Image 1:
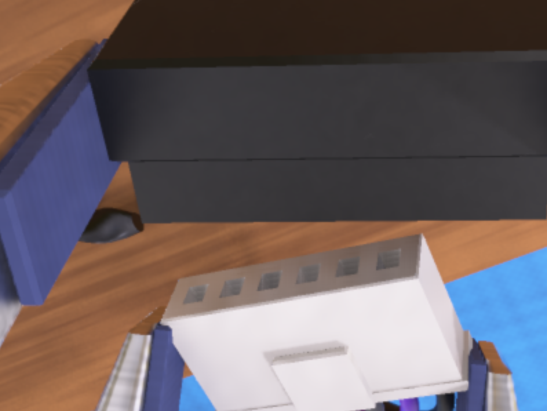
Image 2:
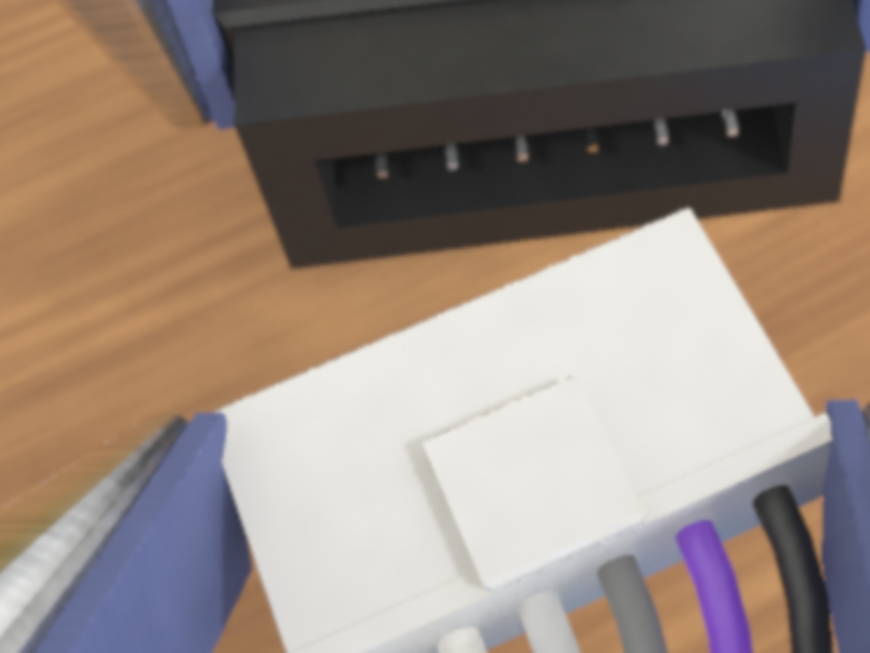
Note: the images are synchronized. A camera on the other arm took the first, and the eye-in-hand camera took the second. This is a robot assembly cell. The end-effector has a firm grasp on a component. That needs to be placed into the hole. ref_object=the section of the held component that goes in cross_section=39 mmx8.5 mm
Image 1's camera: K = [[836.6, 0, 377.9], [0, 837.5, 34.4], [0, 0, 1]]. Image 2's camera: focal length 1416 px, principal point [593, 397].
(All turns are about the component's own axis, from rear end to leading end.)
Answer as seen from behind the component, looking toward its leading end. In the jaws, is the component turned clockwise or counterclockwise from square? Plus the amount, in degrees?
Counterclockwise, 3°
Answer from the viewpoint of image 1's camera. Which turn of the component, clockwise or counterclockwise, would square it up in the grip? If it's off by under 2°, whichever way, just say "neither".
Counterclockwise
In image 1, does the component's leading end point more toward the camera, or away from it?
Toward
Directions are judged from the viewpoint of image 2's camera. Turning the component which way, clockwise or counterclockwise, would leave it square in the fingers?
Clockwise
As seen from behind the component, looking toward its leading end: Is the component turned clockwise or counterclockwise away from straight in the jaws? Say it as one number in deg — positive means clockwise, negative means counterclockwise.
-3
